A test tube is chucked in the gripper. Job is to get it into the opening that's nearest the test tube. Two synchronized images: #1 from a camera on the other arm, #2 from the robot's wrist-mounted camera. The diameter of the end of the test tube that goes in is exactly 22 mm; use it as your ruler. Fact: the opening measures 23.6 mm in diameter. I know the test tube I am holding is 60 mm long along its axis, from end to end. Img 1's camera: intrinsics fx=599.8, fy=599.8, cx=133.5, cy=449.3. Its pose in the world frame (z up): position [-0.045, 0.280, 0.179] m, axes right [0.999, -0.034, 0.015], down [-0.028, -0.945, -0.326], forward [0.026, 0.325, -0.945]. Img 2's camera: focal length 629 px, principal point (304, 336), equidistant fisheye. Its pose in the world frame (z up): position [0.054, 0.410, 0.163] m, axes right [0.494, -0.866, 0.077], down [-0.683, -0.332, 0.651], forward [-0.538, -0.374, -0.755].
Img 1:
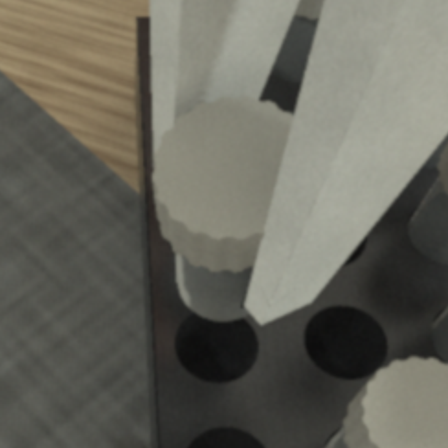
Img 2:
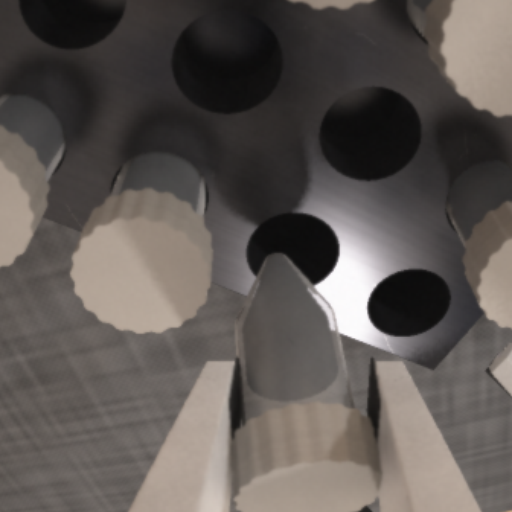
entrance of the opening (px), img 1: (216, 344)
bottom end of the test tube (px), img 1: (221, 311)
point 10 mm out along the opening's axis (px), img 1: (222, 325)
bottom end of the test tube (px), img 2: (276, 261)
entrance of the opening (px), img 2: (293, 253)
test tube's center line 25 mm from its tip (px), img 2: (288, 343)
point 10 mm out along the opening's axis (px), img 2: (295, 276)
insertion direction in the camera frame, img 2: [-0.08, -0.65, 0.76]
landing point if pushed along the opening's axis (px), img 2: (275, 243)
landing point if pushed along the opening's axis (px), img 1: (217, 327)
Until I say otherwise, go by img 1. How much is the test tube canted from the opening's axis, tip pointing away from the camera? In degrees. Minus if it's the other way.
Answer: +10
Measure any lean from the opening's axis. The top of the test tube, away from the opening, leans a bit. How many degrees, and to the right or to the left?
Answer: 5° to the left
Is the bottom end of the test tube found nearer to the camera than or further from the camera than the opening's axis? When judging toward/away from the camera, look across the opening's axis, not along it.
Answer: further
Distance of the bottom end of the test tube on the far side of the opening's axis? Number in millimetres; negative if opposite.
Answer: +5
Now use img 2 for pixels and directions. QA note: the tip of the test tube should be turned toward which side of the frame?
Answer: Right
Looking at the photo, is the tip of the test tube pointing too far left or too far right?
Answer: It's pointing too far left.
